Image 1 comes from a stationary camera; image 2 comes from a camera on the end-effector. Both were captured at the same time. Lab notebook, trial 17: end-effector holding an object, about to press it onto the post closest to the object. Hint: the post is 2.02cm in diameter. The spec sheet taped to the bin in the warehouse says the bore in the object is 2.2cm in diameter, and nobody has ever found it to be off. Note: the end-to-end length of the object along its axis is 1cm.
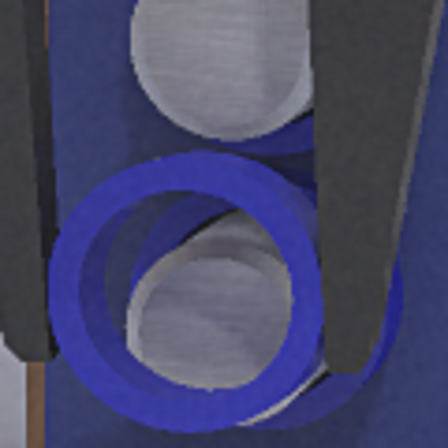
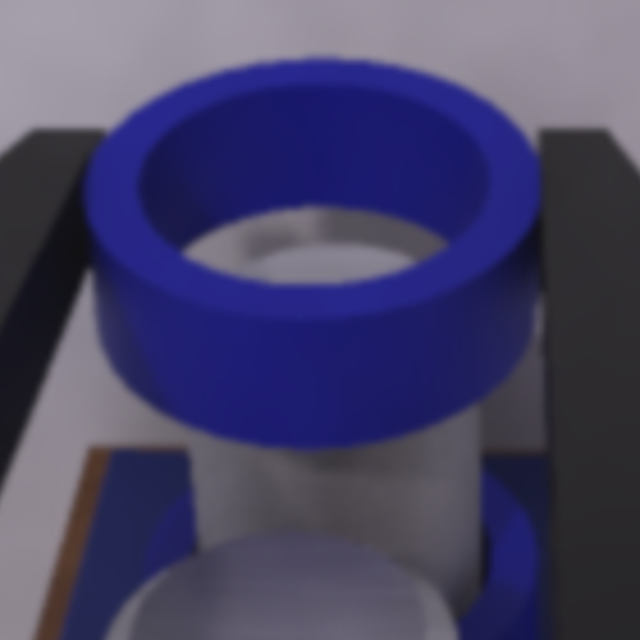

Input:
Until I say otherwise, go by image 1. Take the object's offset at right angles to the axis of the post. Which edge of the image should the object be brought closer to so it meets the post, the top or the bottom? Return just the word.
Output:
bottom

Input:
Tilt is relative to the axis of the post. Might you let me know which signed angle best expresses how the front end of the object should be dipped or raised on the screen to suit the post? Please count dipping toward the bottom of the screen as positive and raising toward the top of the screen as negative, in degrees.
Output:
-2.9°
